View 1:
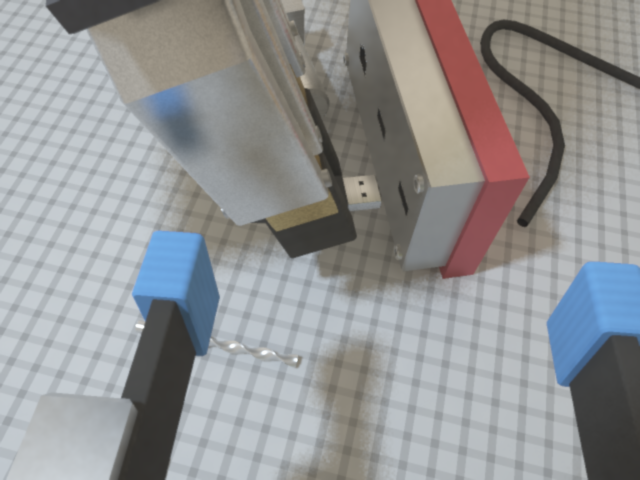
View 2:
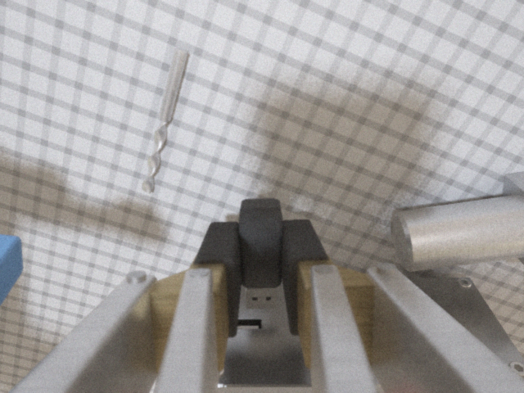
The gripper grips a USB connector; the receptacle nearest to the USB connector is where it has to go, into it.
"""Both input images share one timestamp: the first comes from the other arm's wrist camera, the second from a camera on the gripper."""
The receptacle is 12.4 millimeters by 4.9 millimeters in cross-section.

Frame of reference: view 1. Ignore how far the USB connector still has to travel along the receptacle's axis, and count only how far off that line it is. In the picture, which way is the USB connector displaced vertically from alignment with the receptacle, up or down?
Up
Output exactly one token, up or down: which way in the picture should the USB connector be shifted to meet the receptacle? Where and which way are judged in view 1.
down
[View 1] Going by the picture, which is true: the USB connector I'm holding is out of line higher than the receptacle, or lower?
higher
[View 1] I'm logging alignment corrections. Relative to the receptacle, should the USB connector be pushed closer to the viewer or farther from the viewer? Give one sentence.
It should be pushed closer to the viewer.
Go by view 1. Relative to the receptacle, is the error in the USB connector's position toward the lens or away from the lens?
Away from the lens
